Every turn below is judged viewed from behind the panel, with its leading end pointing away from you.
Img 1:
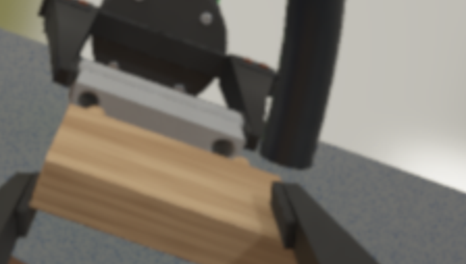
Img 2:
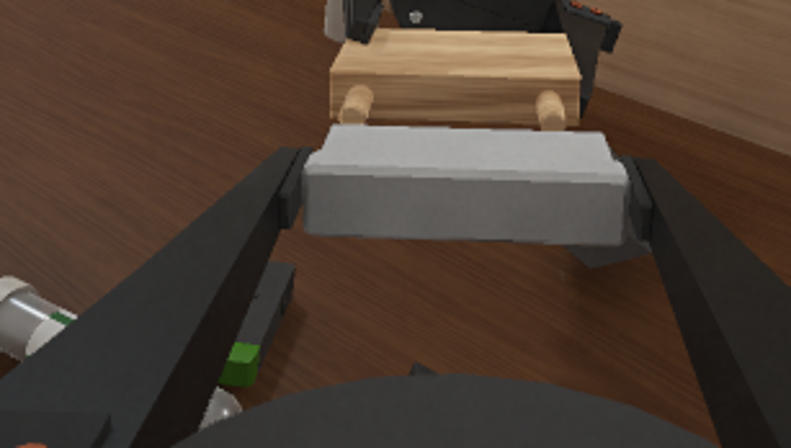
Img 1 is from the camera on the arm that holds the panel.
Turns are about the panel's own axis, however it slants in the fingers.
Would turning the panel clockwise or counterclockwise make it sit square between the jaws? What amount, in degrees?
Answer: counterclockwise, 18°

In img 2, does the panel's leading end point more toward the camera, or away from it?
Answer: toward
